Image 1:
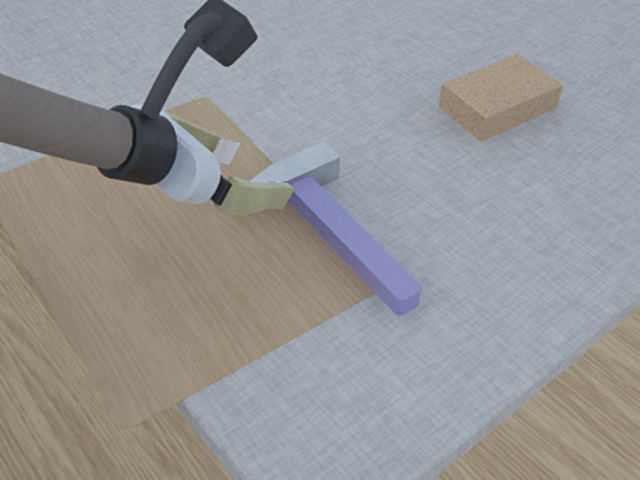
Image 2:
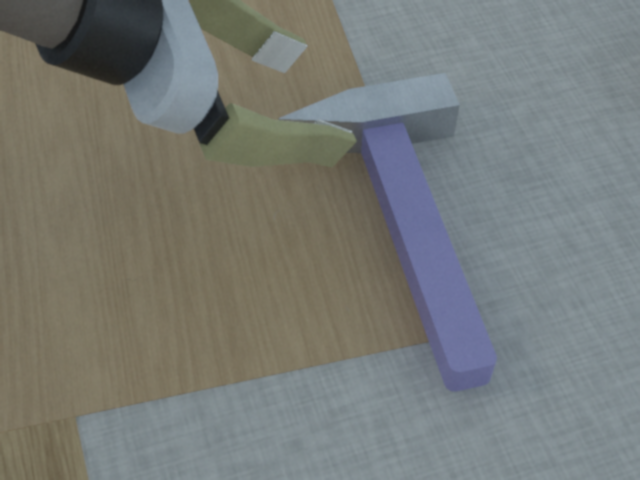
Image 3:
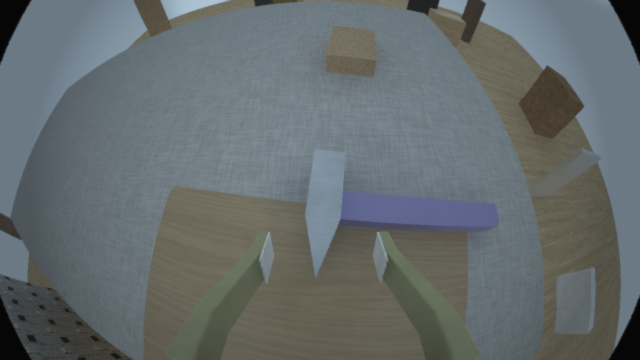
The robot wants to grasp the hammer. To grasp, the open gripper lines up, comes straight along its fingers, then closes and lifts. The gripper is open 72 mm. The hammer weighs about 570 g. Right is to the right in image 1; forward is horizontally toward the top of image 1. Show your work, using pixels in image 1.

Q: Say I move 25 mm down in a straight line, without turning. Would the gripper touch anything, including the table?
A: Path of the gripper's tip: [258, 174] to [259, 193]
Height above the table: 41 mm to 16 mm
Nothing is in the way.
Answer: No
